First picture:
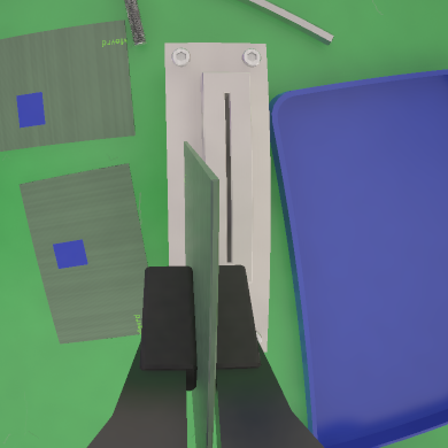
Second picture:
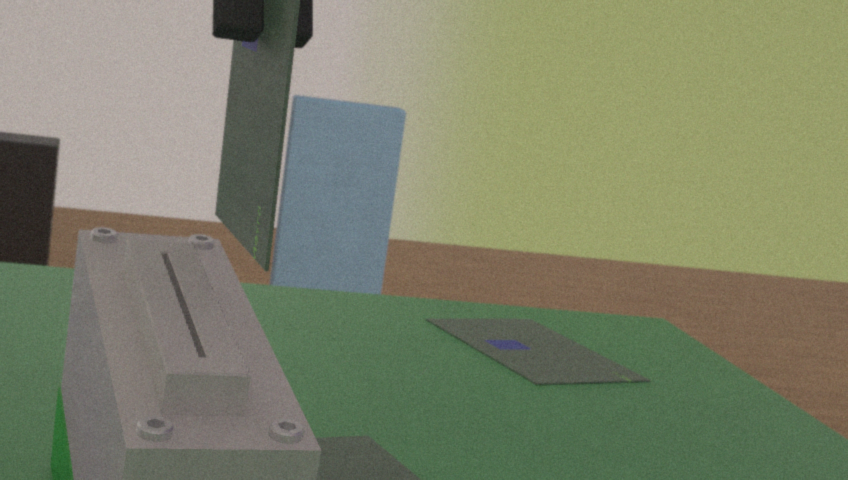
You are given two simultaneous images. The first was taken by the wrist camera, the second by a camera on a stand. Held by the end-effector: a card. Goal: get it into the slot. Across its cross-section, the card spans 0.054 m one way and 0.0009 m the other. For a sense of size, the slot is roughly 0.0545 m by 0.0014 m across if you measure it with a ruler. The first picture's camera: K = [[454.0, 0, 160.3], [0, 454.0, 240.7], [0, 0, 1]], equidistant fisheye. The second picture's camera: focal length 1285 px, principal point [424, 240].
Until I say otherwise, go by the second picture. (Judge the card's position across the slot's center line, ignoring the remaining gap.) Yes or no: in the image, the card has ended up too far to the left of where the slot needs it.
No
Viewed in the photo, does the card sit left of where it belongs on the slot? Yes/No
No
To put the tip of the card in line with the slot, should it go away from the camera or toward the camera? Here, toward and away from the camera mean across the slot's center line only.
Toward
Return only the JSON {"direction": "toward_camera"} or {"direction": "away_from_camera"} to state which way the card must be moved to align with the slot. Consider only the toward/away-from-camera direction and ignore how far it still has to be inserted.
{"direction": "toward_camera"}
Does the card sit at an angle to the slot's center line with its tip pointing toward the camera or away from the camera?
Toward
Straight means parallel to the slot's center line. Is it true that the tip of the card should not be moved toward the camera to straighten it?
Yes
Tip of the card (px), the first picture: [186, 231]
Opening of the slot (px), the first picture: [228, 177]
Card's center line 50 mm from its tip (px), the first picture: [195, 293]
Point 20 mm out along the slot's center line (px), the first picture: [237, 177]
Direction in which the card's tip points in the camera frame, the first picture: [0.02, -0.26, 0.96]
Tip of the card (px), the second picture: [239, 241]
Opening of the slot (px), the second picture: [182, 299]
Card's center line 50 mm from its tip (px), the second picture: [264, 12]
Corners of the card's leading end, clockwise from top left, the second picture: [215, 216], [219, 216], [267, 270], [263, 269]
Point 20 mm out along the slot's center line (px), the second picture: [195, 208]
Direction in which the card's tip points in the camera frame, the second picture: [-0.13, 0.97, 0.19]
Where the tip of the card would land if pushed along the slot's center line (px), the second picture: [234, 274]
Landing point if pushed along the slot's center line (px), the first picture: [185, 228]
